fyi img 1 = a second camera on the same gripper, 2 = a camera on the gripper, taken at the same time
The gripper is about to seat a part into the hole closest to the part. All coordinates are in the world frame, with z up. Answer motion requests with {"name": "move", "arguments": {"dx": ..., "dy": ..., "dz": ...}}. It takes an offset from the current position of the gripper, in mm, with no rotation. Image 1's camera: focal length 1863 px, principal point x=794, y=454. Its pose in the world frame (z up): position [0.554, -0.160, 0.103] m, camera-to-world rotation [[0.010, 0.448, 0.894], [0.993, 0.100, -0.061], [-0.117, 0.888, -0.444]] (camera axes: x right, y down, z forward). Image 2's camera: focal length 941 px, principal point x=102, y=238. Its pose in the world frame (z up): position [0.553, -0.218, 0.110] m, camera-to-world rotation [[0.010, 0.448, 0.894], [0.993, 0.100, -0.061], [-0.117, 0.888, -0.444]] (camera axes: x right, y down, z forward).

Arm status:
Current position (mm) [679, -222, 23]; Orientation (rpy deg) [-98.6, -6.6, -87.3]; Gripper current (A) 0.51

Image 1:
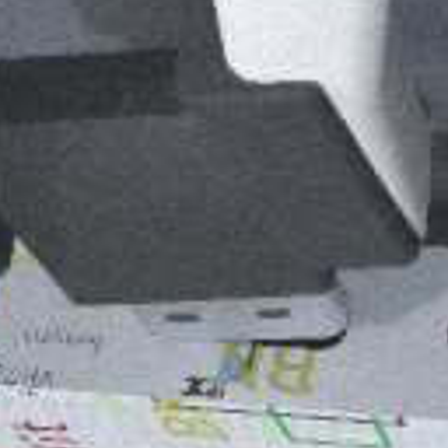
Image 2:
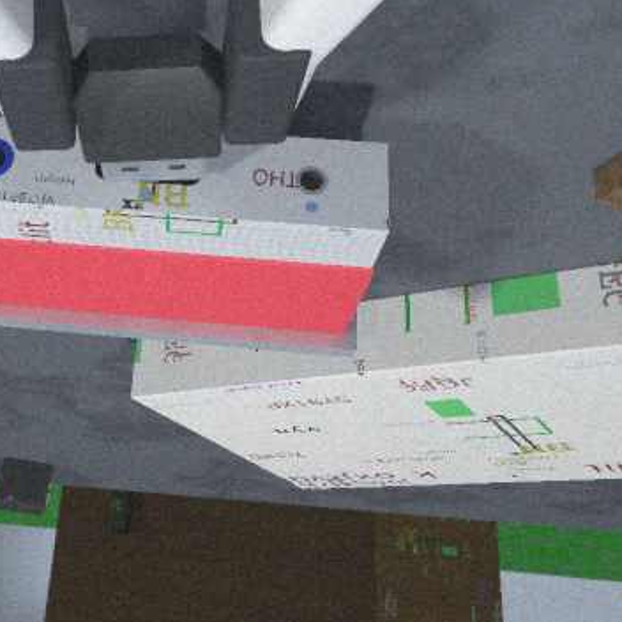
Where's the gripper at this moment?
[679, -222, 23]
